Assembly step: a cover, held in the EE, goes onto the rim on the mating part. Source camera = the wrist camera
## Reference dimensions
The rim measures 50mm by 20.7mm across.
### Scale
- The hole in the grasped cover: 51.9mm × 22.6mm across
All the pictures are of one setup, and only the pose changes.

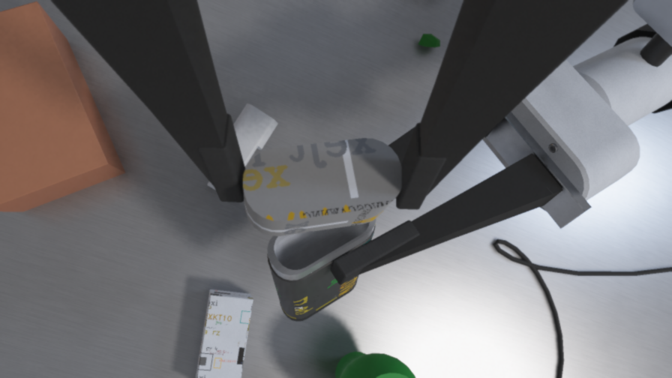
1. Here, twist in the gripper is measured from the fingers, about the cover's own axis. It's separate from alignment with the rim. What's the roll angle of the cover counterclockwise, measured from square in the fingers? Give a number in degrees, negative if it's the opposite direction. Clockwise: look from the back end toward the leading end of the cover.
+12
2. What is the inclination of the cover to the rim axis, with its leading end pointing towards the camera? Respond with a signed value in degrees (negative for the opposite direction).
-6
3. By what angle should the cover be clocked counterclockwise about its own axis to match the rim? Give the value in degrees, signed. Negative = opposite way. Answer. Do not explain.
+21
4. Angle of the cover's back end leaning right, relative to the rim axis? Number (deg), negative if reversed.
+6
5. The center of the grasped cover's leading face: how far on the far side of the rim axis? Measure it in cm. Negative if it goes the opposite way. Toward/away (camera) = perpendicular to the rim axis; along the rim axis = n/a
+0.52
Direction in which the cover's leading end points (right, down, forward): [-0.14, 0.29, 0.95]

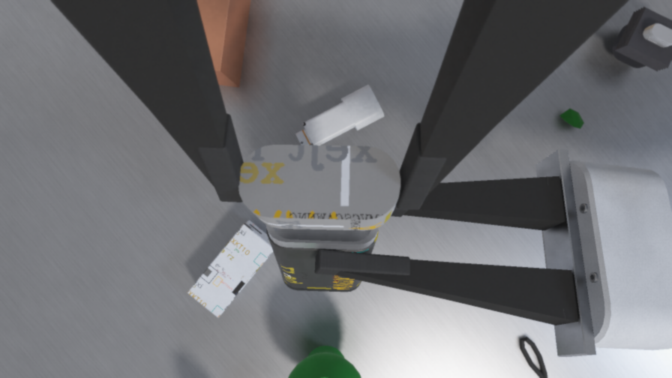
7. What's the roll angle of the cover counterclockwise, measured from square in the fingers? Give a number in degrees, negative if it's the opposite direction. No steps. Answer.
0
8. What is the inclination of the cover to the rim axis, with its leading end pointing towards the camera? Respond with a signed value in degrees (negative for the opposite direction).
-8
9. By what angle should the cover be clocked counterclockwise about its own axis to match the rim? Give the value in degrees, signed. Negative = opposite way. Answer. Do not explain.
0
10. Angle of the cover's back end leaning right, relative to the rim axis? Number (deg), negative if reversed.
-4
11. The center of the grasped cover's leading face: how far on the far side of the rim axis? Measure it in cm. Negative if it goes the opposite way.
-0.04
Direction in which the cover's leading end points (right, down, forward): [0.04, 0.22, 0.97]

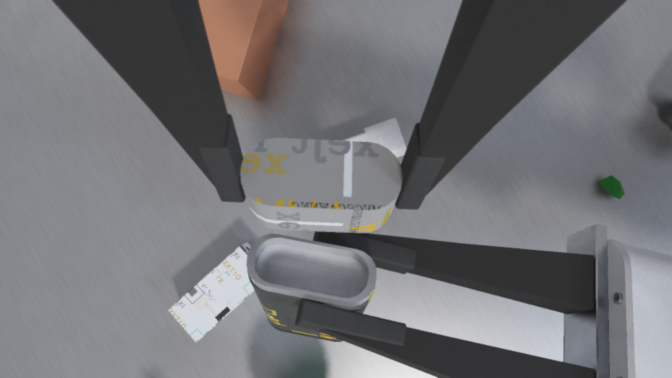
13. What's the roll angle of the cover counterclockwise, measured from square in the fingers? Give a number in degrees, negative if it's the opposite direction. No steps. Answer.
0
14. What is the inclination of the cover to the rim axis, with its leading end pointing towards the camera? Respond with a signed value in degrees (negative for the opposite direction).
0
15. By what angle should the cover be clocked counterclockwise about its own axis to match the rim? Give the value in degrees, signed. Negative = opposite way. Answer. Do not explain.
-9
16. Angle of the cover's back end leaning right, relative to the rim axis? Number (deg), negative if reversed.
0
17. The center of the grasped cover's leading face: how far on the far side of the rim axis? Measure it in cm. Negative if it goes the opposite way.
+2.40
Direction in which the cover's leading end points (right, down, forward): [-0.04, 0.39, 0.92]

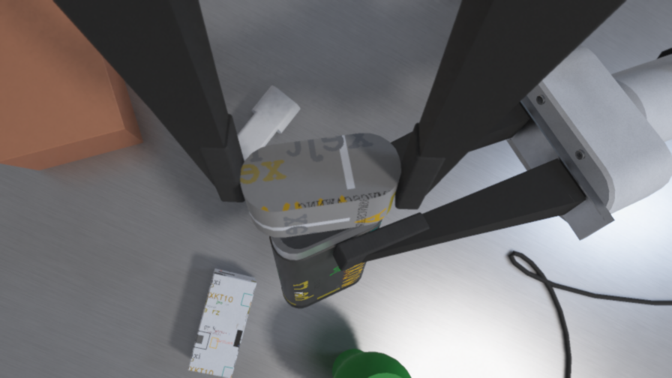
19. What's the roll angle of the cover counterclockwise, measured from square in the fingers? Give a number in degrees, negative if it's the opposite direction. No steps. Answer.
+11
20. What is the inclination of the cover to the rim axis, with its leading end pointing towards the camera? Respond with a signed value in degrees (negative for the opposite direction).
+3
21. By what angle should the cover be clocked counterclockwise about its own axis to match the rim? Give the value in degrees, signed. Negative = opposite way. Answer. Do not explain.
+16
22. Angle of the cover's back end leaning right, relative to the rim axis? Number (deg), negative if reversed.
-1
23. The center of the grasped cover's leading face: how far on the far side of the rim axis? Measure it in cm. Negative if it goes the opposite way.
-0.06
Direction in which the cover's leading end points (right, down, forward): [-0.02, 0.43, 0.90]

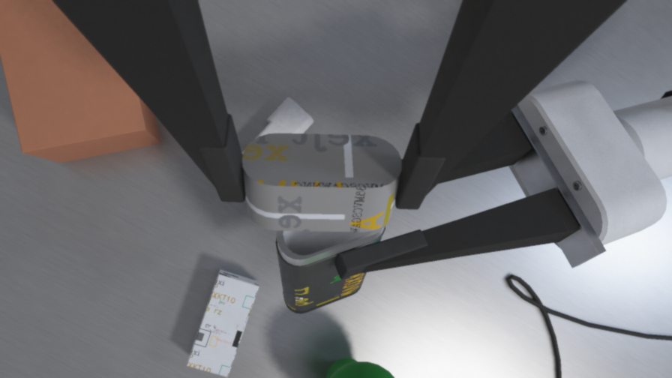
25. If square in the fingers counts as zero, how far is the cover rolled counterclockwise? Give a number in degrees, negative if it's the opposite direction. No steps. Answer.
+2
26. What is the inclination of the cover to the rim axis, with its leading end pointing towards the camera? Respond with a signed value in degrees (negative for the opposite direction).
+18
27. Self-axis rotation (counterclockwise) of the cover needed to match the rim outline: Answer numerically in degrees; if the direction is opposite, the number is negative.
+21
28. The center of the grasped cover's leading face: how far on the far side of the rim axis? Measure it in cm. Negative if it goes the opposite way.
-0.38
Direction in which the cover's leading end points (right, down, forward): [-0.06, 0.66, 0.75]

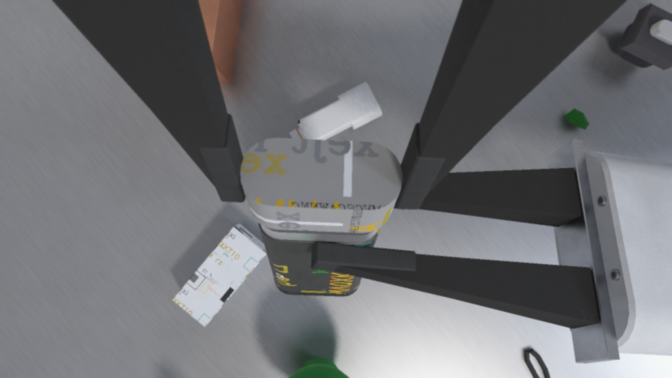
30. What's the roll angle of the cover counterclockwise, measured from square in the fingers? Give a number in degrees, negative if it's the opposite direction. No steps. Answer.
0
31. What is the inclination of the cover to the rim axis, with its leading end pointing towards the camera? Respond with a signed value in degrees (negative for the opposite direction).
0
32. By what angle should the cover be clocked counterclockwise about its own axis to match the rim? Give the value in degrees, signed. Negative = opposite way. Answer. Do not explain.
0
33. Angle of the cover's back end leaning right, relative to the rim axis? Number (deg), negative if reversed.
0
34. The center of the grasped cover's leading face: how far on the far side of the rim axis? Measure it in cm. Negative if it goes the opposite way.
0.00
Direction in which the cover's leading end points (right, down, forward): [-0.04, 0.39, 0.92]

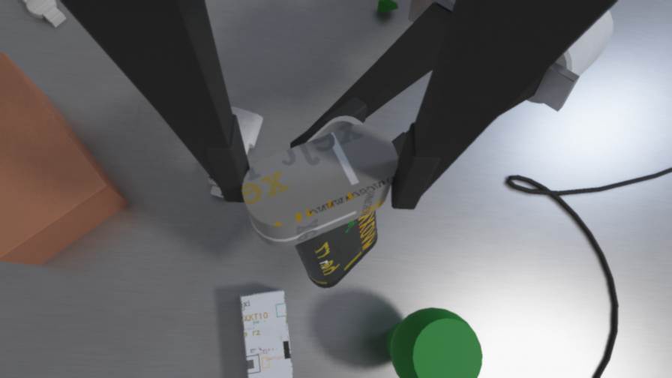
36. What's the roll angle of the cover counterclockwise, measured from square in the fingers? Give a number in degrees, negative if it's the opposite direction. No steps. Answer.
+26
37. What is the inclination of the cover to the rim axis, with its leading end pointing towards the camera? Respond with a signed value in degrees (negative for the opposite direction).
-6
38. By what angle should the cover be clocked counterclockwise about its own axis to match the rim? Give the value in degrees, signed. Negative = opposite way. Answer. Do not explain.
+21
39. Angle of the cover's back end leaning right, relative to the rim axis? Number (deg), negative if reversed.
+7
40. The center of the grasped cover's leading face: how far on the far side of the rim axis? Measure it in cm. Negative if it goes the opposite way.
-2.44
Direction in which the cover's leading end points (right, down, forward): [-0.04, 0.39, 0.92]

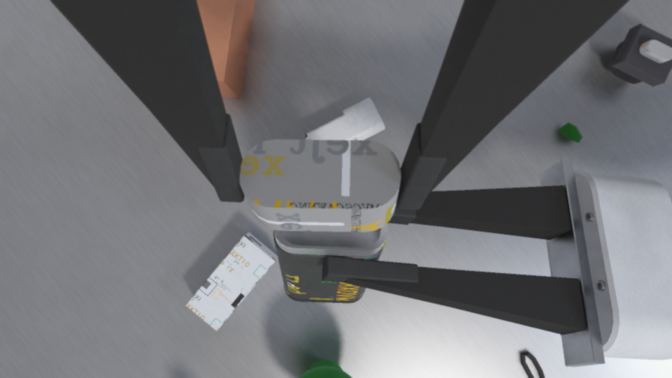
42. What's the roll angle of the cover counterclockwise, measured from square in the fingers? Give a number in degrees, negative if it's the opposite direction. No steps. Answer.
0
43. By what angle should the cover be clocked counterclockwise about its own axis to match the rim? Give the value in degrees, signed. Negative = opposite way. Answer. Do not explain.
0
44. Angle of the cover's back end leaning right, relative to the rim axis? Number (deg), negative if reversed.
-4
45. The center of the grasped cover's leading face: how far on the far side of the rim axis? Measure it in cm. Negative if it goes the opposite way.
-0.03
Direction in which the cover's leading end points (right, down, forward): [0.03, 0.39, 0.92]
